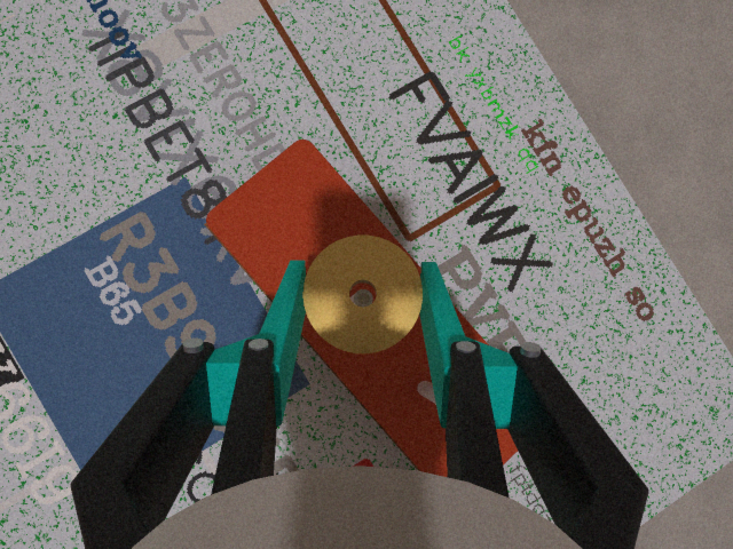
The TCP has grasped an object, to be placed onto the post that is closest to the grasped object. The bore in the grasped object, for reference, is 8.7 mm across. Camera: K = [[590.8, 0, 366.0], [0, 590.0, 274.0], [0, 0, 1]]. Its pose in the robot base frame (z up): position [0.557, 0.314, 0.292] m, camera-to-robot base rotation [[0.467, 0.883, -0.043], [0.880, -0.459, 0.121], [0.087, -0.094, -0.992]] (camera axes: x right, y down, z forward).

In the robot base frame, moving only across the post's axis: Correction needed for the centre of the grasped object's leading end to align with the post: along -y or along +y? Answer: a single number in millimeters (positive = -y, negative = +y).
-0.7
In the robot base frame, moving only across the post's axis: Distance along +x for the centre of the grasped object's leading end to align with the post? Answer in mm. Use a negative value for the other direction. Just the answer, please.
0.8
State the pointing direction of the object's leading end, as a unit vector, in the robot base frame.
[0.10, 0.04, -0.99]
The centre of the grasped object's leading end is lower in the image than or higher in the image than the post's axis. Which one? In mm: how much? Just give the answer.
higher, 0.4 mm
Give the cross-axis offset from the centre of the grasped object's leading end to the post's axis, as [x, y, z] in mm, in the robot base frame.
[0.8, 0.7, 0.0]
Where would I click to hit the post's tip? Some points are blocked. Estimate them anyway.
(363, 298)
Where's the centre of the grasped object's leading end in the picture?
(362, 295)
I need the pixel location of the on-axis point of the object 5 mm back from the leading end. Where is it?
(362, 293)
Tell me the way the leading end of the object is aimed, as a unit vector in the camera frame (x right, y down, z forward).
[-0.01, 0.16, 0.99]
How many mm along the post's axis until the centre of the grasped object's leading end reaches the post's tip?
Unclear from nearly end-on: roughly 4 to 26 mm. A side view would settle it.
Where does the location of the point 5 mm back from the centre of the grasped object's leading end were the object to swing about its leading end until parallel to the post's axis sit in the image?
(364, 294)
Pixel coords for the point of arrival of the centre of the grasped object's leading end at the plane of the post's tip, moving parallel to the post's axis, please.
(360, 297)
